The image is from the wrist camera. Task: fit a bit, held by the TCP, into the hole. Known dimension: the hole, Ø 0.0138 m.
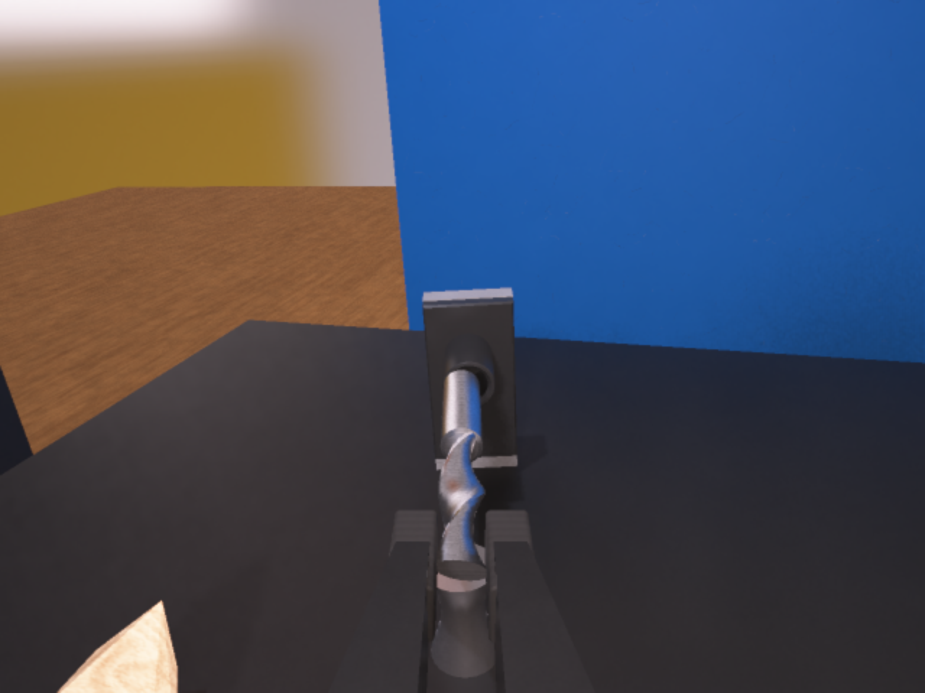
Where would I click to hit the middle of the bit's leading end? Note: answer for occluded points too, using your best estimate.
[461, 384]
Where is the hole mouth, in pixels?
[469, 386]
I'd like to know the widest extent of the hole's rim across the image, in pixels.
38 px
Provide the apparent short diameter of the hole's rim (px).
34 px
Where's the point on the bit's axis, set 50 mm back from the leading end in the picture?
[461, 461]
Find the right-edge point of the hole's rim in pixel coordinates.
[487, 386]
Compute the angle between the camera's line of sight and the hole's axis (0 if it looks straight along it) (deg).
26.6°
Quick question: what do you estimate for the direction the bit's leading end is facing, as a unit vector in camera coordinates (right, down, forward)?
[0.00, -0.41, 0.91]
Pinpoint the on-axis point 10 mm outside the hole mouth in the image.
[469, 399]
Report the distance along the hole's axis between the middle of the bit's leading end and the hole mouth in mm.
2.2 mm
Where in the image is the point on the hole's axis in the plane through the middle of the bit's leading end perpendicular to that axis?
[469, 388]
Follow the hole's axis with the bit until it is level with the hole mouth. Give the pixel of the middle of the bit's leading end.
[461, 382]
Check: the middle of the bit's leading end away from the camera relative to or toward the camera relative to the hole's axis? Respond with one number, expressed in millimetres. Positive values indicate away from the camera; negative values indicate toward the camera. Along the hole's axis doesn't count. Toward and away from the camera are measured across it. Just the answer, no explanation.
-1.7
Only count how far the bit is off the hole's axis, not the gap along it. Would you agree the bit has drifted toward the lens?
Yes
